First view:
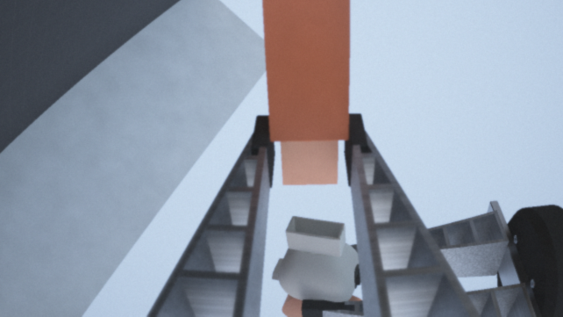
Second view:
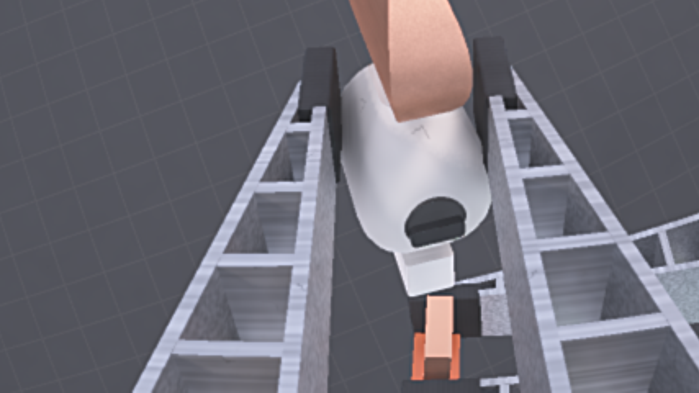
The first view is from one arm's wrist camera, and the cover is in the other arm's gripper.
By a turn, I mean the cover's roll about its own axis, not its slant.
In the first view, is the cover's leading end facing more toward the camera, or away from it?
toward
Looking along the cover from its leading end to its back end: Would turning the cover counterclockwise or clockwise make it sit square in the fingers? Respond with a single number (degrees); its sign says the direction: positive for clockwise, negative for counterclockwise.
-13
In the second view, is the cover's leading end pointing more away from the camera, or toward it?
away
